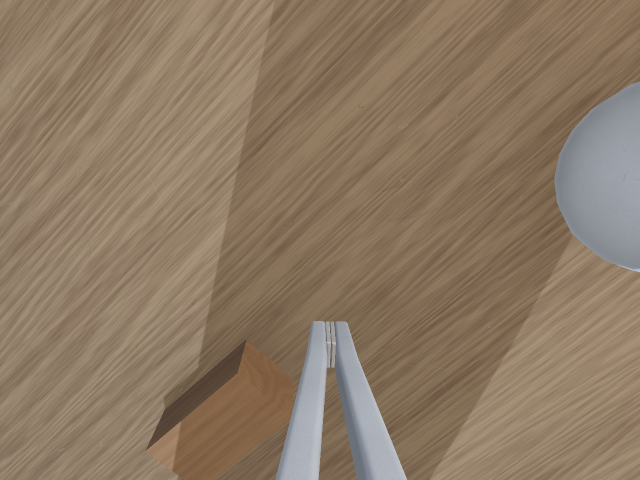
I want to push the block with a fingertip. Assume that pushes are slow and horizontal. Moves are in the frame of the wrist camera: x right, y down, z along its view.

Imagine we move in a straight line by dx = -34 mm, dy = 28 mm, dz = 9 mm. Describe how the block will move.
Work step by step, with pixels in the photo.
The push goes from (329, 333) to (252, 391).
In the photo, it goes mostly left.
The center of mass is at (223, 413).
The push's line passes through the center of mass.
Pushing left, through the center of mass, slides it with almost no turn.
Answer: It slides along with almost no turn.
